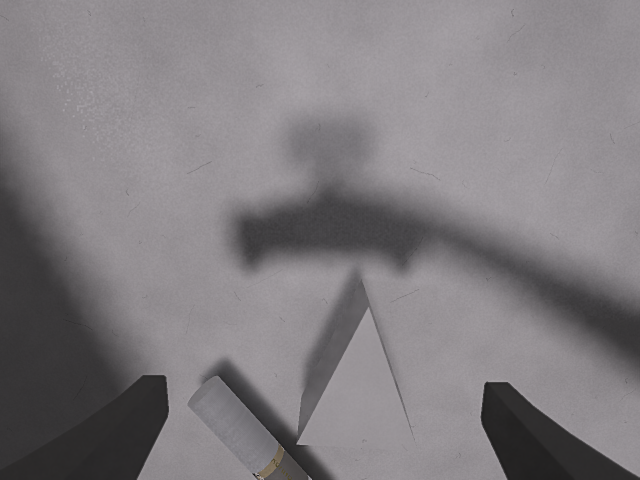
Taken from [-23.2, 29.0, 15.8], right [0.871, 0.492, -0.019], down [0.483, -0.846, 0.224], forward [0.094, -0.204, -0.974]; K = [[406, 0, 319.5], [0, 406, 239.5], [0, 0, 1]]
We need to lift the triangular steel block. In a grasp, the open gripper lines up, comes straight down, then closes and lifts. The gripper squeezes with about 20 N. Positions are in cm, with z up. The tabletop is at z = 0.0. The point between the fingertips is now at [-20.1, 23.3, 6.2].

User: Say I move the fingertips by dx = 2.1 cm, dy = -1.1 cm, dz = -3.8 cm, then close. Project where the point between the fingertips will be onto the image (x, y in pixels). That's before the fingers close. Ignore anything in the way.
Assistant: [360, 385]

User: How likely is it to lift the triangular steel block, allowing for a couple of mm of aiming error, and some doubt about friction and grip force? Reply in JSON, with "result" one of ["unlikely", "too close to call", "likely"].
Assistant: {"result": "likely"}
